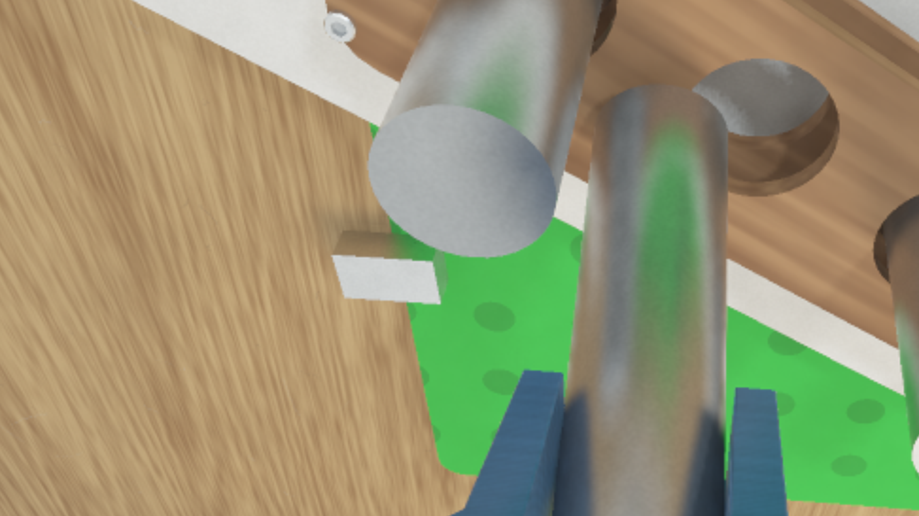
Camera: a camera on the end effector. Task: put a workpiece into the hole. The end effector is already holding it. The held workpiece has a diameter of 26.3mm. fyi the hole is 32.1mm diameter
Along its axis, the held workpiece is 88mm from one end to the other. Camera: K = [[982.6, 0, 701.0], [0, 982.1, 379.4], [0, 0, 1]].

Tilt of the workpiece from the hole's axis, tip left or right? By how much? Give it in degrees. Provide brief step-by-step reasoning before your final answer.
Tip at (661, 136)
50 mm back along its center line: (648, 349)
If it were straight, that would be at (639, 315)
The difference has a component of 8.8 px right
At about 6.05 px/mm, that's 8.8 / 6.05 = 1.5 mm
Its rear end leans asin(1.5 / 50) = 2° that way, so its tip points left
So: 2° left
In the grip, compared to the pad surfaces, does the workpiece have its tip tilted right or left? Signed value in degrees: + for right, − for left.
-3
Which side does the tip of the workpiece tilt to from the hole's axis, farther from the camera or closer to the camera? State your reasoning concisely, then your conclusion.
If it were straight, the workpiece would be seen about 35° from end-on
It's seen about 45° from end-on
Its rear end leans 45 - 35 = 10° farther from the camera, so its tip points closer to the camera
So: closer
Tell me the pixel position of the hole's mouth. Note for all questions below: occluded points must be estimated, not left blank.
(758, 131)
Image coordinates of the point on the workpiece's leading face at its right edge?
(728, 139)
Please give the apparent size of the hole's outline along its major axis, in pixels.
161
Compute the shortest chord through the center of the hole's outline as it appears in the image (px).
137
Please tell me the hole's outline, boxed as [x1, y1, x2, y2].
[678, 58, 839, 196]
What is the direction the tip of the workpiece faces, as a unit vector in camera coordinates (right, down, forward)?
[0.02, -0.85, 0.52]
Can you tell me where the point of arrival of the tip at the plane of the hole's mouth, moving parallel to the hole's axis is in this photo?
(662, 123)
